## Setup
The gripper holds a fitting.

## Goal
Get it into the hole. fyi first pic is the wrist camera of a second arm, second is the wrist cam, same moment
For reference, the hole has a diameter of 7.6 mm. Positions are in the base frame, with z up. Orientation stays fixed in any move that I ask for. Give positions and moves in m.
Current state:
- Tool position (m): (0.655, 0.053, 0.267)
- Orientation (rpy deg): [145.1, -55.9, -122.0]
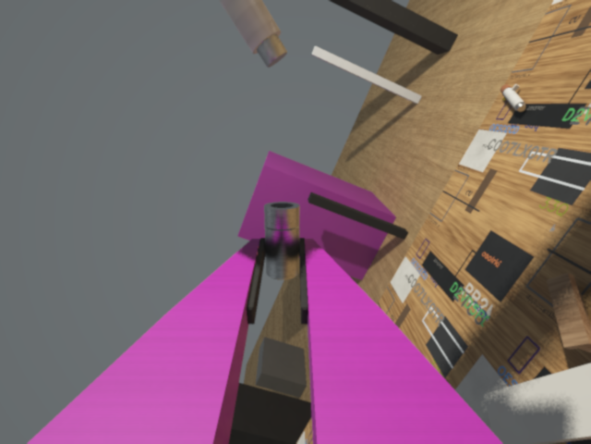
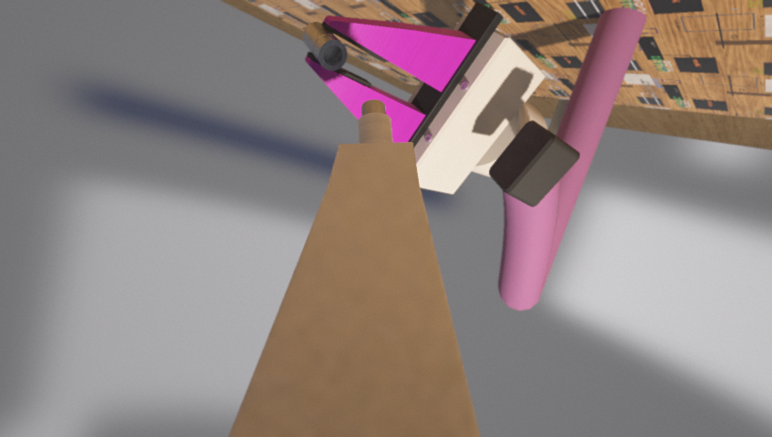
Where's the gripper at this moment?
(0.655, 0.053, 0.267)
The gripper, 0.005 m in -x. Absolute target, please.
(0.650, 0.053, 0.267)
